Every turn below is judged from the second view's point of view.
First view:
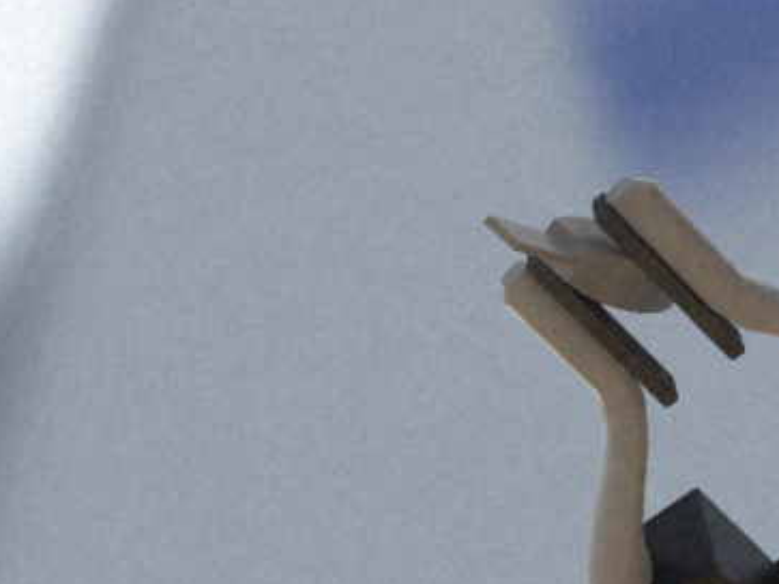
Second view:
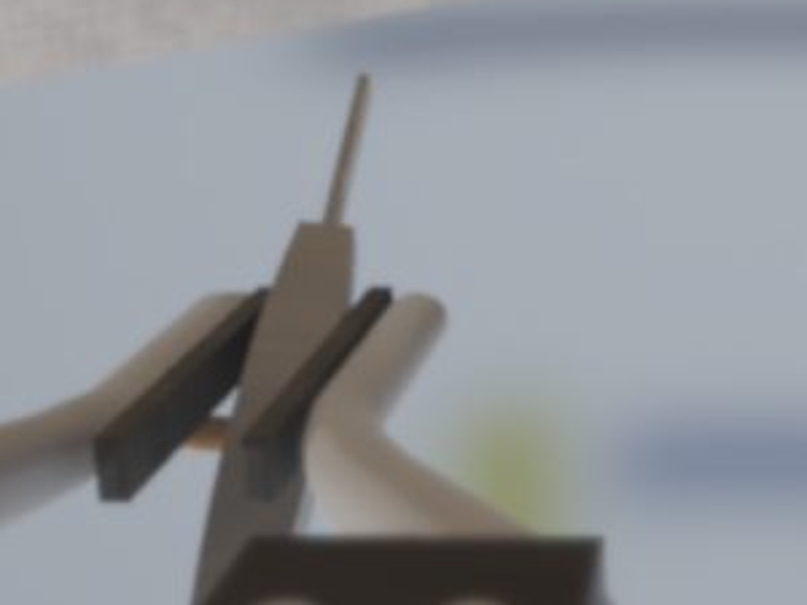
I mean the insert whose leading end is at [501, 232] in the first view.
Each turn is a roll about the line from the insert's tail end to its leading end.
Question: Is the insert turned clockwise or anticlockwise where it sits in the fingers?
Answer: clockwise

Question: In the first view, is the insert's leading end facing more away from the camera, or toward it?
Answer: toward

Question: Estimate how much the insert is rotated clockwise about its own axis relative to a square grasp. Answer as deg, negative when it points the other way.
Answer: 14
